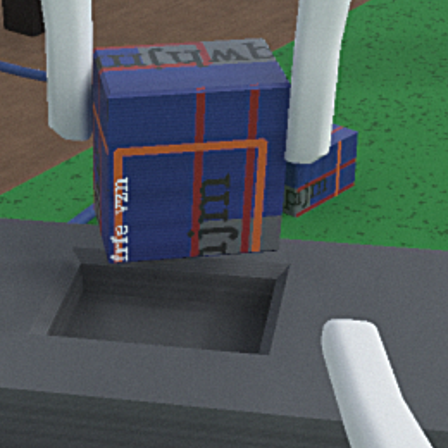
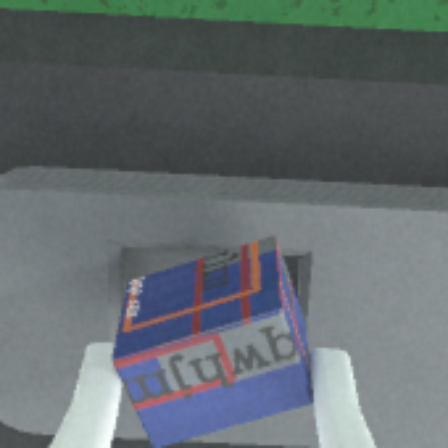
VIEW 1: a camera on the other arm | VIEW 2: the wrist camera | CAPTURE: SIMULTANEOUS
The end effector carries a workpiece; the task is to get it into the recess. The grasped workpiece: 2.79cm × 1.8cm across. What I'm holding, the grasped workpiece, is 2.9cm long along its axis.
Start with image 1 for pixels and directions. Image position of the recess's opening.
(163, 297)
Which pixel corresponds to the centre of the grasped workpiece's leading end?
(183, 231)
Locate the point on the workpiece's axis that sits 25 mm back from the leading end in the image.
(188, 90)
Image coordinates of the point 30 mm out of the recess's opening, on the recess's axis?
(160, 129)
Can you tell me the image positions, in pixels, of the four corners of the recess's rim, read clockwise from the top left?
(80, 253), (277, 268), (257, 347), (43, 328)
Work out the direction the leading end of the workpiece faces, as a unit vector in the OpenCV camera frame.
[0.00, 0.80, 0.60]
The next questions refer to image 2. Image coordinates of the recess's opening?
(208, 314)
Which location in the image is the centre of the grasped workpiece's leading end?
(217, 299)
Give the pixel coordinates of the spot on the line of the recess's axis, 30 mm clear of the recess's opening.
(196, 392)
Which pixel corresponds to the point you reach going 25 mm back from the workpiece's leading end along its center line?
(215, 369)
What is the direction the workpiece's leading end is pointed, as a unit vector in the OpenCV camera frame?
[-0.03, -0.53, 0.85]
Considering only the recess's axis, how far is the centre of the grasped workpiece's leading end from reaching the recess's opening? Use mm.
8.7 mm
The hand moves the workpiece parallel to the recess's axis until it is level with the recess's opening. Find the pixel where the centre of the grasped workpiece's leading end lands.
(220, 280)
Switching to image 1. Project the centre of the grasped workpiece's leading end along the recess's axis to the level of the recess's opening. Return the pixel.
(184, 276)
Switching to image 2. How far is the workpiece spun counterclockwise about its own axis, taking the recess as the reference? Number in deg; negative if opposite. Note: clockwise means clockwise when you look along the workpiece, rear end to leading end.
21
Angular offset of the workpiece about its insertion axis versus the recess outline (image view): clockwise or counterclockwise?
counterclockwise
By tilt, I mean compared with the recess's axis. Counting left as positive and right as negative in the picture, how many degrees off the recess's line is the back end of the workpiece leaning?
-3°
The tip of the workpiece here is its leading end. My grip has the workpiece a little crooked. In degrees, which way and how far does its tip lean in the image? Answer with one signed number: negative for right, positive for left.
3°
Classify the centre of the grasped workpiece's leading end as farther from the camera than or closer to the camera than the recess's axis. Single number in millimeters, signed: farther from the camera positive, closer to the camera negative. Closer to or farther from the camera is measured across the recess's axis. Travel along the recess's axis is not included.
-7.5
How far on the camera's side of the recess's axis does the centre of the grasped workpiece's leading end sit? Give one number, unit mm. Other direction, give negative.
7.5
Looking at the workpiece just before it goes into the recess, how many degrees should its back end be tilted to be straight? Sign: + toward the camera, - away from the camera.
+2°
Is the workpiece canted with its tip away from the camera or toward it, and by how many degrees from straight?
Tip toward the camera, 2°
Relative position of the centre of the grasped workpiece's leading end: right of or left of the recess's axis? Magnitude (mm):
Right, 1.4 mm
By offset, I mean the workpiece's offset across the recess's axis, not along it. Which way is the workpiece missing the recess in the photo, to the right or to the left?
It's missing it to the right.
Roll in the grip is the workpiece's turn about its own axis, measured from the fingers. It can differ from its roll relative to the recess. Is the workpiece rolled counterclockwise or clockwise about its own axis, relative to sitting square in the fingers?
Counterclockwise
